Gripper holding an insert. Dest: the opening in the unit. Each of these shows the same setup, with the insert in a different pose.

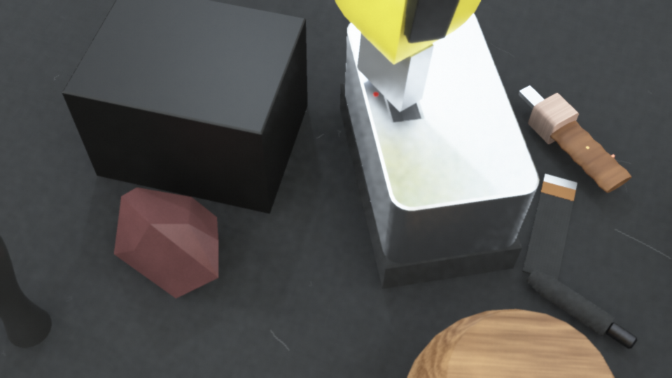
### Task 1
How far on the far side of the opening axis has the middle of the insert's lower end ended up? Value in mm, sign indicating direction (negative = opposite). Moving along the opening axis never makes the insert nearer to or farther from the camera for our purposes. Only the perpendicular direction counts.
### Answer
-1

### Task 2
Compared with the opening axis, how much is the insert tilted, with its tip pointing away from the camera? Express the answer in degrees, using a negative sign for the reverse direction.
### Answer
-0.8

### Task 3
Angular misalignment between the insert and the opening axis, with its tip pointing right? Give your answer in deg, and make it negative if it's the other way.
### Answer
-2.1

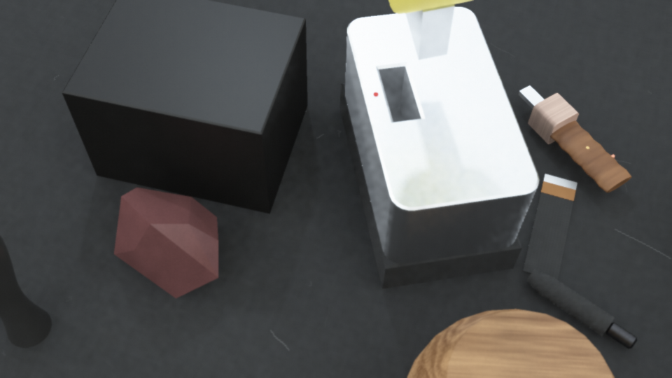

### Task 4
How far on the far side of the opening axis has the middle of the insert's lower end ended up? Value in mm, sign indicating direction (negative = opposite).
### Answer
8

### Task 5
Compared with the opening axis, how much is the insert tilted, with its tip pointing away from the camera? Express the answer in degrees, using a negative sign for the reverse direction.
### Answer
11.4

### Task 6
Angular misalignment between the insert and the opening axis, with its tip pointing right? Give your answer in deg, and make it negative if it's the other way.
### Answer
1.9

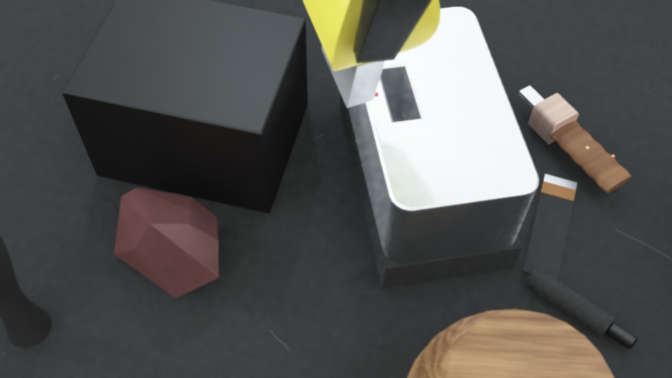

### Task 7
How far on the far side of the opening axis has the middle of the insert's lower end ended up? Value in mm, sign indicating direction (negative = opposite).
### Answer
-2

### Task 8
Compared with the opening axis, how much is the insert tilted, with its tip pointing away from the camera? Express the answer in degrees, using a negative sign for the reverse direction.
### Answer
10.3

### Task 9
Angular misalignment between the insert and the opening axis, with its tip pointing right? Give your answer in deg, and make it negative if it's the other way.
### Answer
-6.0

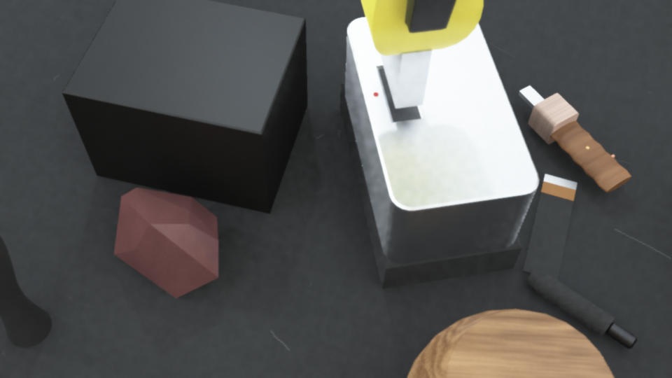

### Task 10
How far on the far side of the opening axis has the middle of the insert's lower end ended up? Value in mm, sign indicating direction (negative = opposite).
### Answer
0

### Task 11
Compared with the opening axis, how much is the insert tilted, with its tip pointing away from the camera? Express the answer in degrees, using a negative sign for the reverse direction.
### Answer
0.0

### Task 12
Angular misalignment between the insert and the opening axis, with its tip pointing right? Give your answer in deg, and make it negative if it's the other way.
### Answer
0.0

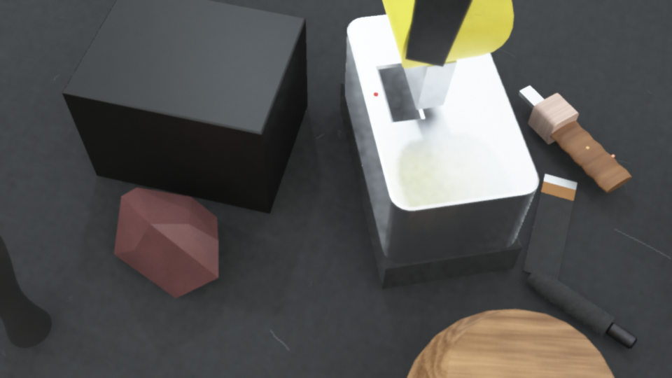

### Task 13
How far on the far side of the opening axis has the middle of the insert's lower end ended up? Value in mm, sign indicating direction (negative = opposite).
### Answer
2

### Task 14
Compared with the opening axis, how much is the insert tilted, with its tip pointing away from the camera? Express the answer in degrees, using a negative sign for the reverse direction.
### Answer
8.6

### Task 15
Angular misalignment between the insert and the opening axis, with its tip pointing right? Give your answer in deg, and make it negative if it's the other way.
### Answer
-2.7

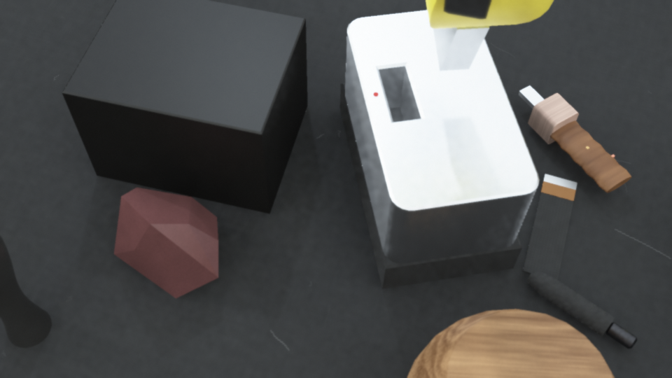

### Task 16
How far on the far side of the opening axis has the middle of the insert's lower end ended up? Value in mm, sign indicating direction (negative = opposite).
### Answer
4

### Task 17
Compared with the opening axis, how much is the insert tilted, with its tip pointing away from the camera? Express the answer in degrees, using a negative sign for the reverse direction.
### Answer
14.4

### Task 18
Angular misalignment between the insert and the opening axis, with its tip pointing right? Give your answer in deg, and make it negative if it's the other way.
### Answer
-5.5

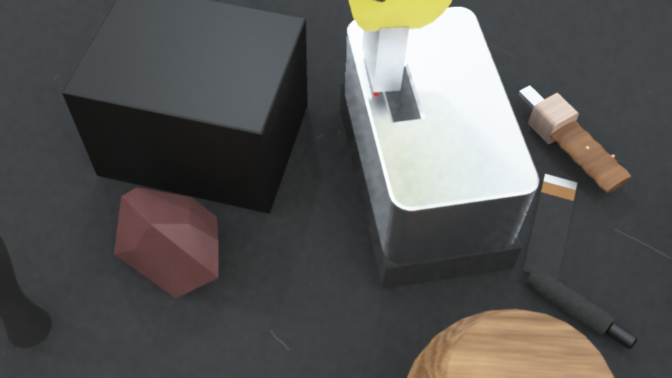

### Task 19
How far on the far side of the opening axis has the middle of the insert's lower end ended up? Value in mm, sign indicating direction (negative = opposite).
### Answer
6

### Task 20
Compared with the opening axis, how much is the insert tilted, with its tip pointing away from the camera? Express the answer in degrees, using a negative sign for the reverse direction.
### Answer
-8.5

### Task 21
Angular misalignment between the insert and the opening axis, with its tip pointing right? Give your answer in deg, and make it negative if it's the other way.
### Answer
-0.8

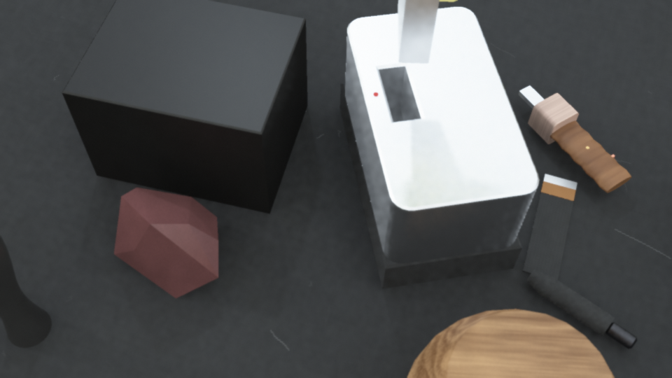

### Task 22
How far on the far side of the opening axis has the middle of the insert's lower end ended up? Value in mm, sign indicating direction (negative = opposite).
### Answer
0

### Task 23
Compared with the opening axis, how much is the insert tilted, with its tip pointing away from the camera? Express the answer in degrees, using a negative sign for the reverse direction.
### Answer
0.0

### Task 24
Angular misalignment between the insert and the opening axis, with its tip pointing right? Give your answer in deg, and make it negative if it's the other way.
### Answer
0.0
